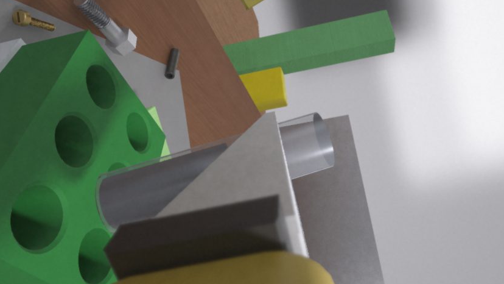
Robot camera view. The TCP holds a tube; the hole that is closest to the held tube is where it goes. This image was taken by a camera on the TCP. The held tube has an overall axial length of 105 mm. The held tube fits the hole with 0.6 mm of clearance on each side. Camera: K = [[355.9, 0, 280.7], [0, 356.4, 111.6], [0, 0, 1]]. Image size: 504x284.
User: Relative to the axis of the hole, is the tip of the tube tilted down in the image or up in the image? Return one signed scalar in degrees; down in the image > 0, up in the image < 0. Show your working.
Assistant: Tip at (107, 204)
50 mm back along its center line: (215, 171)
If it were straight, that would be at (212, 187)
The difference has a component of 15.4 px up in the image
At about 2.23 px/mm, that's 15.4 / 2.23 = 6.9 mm
Its rear end leans asin(6.9 / 50) = 8° that way, so its tip points down in the image
So: 8

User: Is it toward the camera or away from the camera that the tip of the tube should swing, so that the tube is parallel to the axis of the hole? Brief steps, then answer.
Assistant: If it were straight, the tube would be seen about 55° from end-on
It's seen about 70° from end-on
Its rear end leans 70 - 55 = 15° away from the camera, so its tip points toward the camera
So: away

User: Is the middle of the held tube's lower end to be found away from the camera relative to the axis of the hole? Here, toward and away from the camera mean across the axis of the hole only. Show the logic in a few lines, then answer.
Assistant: Tip at (107, 204), hole at (42, 216)
Gap along the axis ≈ 32.9 mm
Pushed straight in, it lands at (44, 214)
Its miss has a component of 1.9 px away from the camera
Scale that way ≈ 1.78 px/mm
Offset = 1.9 / 1.78 = 1.1 mm
So: yes

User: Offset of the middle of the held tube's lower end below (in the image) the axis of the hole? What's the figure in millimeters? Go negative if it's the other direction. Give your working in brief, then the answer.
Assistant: Tip at (107, 204), hole at (42, 216)
Gap along the axis ≈ 32.9 mm
Pushed straight in, it lands at (44, 214)
Its miss has a component of 1.2 px up in the image
Scale that way ≈ 2.2 px/mm
Offset = 1.2 / 2.2 = 0.5 mm
So: -0.5

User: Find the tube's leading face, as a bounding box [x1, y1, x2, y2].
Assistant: [94, 177, 119, 232]

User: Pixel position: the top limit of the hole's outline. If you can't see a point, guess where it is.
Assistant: (41, 184)

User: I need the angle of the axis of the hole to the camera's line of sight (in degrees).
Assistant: 47 degrees

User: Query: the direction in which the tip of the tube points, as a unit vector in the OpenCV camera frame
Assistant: [-0.95, 0.27, -0.14]
